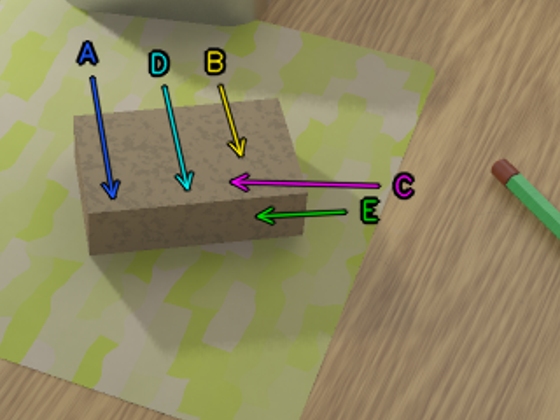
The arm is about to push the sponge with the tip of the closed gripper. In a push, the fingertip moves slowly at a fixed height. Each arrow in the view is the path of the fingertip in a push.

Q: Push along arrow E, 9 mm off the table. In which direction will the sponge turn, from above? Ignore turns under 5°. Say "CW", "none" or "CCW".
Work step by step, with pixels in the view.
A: The push goes from (344, 212) to (258, 216).
In the view, it goes mostly left.
The center of mass is at (186, 174). Projected to the push's height, it's at (186, 182).
The push's line passes below the center of mass.
Pushing left, below the center of mass, turns it clockwise.
Answer: CW
